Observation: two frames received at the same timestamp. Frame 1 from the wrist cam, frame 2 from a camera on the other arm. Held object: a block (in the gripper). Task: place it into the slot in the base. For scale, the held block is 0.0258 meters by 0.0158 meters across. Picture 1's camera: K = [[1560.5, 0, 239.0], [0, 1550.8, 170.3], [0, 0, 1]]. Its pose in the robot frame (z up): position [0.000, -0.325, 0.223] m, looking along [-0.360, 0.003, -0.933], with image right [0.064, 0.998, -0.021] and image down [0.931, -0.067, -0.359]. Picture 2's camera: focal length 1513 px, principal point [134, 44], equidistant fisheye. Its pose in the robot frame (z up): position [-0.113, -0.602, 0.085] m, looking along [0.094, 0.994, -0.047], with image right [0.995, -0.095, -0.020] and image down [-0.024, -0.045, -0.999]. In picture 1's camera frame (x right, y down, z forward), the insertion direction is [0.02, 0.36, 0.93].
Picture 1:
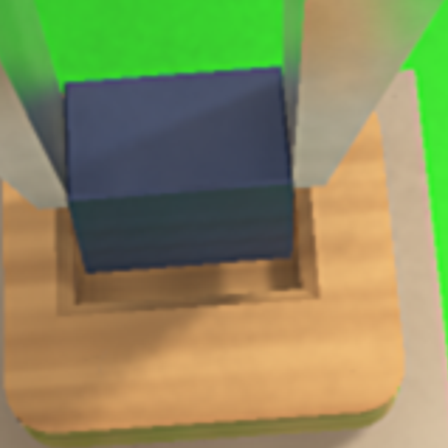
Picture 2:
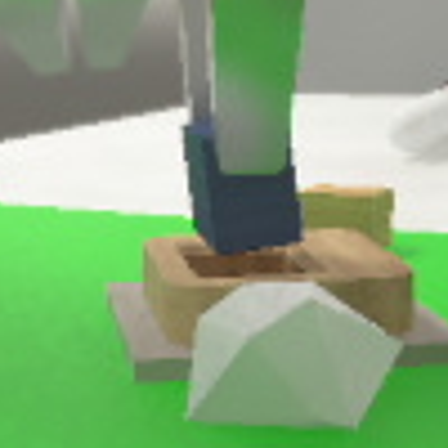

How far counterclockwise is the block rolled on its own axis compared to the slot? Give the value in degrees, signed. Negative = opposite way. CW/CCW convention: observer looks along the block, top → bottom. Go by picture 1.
1
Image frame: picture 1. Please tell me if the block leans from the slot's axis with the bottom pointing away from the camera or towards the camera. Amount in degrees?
Towards, 6 degrees
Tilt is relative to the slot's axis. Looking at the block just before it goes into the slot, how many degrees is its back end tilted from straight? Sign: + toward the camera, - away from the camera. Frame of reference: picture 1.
-6°
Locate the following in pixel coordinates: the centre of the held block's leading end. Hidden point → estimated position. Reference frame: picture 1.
[185, 211]
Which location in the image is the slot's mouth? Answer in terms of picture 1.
[184, 221]
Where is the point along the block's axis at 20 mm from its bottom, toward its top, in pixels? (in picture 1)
[176, 136]
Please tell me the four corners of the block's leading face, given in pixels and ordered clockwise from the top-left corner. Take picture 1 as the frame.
[86, 168], [277, 153], [287, 256], [90, 272]
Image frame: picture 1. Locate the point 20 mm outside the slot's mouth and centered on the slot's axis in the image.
[174, 165]
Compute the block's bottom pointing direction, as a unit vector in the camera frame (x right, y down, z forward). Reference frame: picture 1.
[0.02, 0.46, 0.89]
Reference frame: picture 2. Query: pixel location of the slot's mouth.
[247, 257]
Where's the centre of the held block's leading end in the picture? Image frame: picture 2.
[247, 238]
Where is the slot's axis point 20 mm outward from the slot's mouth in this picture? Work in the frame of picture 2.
[246, 150]
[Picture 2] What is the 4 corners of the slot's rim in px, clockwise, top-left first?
[184, 246], [284, 241], [316, 270], [206, 275]
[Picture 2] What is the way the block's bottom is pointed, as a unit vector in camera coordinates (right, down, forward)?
[0.13, 0.99, 0.05]
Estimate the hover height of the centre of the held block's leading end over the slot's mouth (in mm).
3.6 mm
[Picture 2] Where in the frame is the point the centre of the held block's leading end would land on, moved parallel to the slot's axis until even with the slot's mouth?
[247, 257]
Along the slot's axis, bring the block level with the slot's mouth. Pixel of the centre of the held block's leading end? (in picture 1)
[186, 220]
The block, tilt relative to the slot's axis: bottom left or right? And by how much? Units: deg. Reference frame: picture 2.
Right, 7 degrees
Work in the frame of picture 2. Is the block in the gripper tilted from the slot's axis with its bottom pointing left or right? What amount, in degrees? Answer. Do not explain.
Right, 7 degrees
